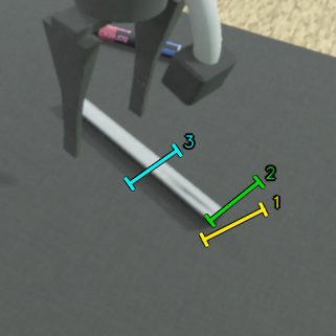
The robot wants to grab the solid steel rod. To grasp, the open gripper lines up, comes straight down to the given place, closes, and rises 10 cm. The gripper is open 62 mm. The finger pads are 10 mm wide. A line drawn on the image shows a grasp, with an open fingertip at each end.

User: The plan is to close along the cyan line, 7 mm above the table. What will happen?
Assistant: It's held firmly, and lifts cleanly.
